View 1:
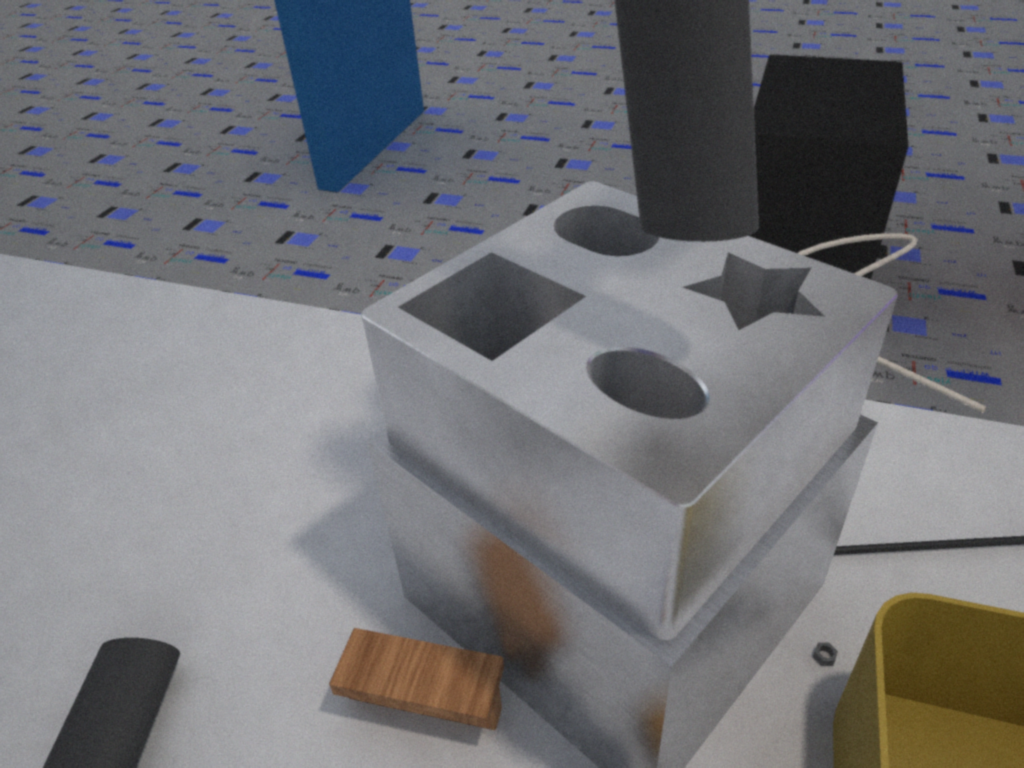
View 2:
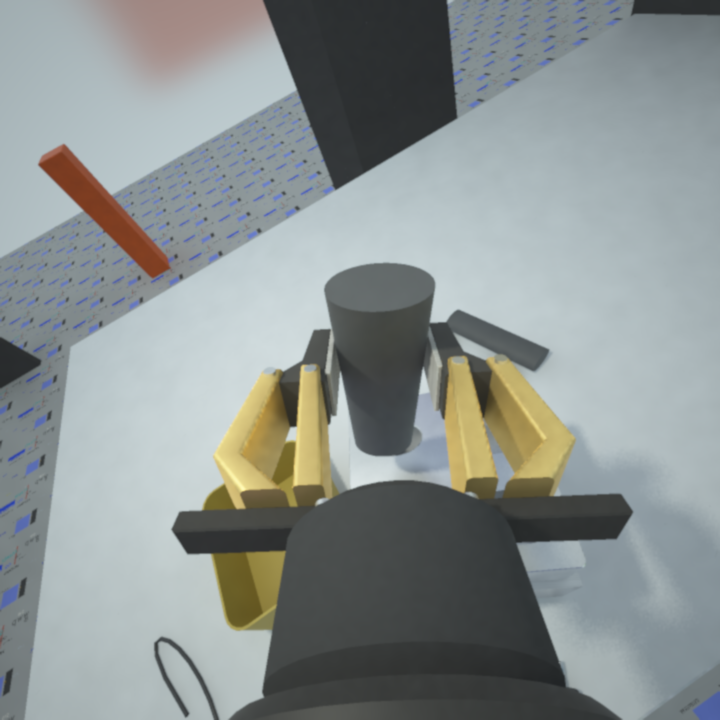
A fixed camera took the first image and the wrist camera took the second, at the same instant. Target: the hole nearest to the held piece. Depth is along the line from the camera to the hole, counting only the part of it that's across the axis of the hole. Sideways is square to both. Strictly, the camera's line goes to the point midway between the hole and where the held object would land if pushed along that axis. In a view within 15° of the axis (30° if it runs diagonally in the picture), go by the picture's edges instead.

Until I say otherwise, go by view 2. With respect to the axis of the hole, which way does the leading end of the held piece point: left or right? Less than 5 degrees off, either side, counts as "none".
Left

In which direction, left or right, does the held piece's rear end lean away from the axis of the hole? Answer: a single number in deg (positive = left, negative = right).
-11

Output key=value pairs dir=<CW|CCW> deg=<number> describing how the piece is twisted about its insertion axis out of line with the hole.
dir=CW deg=2

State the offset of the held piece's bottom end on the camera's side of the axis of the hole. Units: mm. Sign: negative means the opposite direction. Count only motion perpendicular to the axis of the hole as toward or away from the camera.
19.5

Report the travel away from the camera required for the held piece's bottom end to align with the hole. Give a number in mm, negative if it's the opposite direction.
19.5

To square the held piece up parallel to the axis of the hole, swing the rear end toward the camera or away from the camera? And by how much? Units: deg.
Away, 9 degrees
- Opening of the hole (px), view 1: [646, 380]
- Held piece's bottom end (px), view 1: [697, 226]
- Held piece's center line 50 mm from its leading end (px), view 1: [683, 53]
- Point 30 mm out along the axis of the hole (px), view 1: [651, 306]
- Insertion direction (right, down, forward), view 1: [0.05, 0.76, 0.65]
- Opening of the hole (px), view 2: [395, 438]
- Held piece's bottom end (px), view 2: [383, 439]
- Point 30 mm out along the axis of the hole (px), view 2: [387, 423]
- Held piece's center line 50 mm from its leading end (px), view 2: [382, 407]
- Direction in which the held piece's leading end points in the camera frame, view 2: [0.06, 0.56, 0.83]
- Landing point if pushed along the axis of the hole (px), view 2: [398, 463]
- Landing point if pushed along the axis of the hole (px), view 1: [683, 350]
